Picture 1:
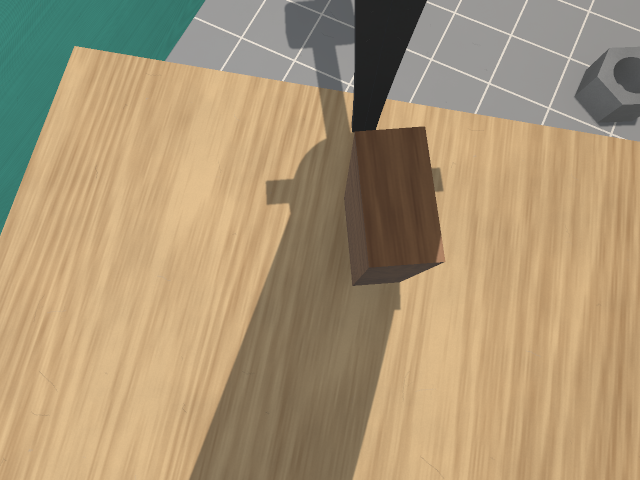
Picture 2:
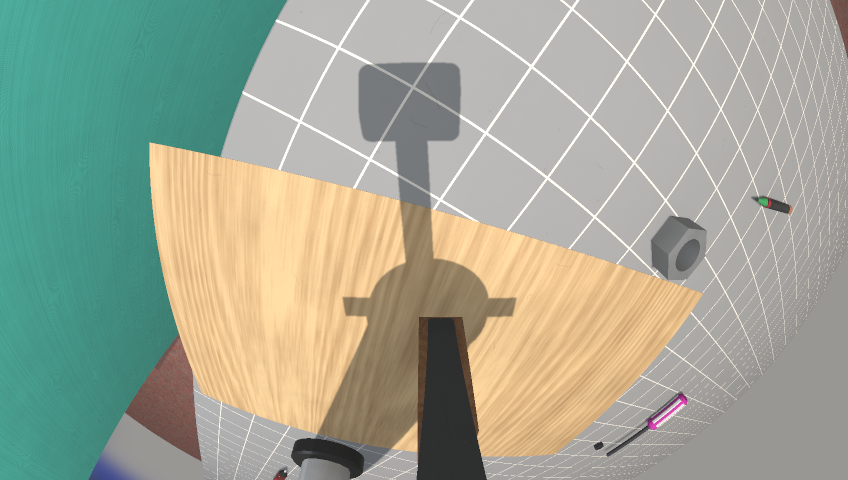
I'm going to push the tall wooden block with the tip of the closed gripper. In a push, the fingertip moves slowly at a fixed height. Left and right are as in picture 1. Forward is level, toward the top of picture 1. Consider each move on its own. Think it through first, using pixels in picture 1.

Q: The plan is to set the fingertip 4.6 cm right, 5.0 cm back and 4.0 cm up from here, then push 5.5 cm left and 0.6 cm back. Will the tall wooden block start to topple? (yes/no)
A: Center of mass: (381, 221)
Path: (490, 190) to (355, 205)
The push is 7.3 cm up, and the edge of the base is 1.4 cm past the center of mass.
Tipping takes table friction over about 0.2, and most tables have more.
Answer: yes

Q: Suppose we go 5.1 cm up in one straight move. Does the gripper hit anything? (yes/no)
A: Path of the gripper's tip: (363, 129) to (376, 64)
Height above the table: 3.3 cm to 8.5 cm
Nothing is in the way.
Answer: no
